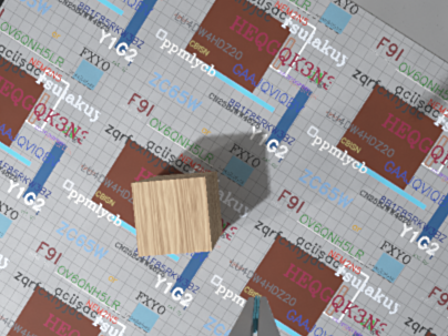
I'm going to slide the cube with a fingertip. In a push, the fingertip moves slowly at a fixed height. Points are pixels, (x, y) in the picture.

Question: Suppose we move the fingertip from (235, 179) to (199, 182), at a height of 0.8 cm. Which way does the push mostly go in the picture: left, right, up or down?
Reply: left

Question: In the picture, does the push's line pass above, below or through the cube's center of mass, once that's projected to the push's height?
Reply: Above it

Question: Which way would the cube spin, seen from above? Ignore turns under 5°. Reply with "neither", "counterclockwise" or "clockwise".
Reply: counterclockwise
